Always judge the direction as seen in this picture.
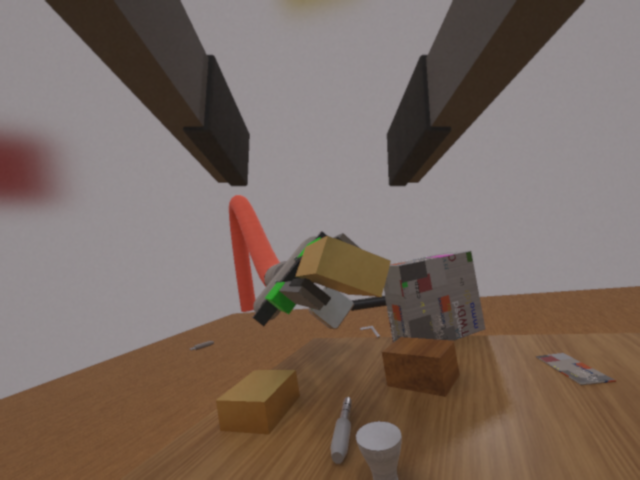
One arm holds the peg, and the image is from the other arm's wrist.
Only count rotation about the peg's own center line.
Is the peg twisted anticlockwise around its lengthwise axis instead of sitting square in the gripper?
yes
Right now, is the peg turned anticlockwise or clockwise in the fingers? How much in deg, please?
20° anticlockwise
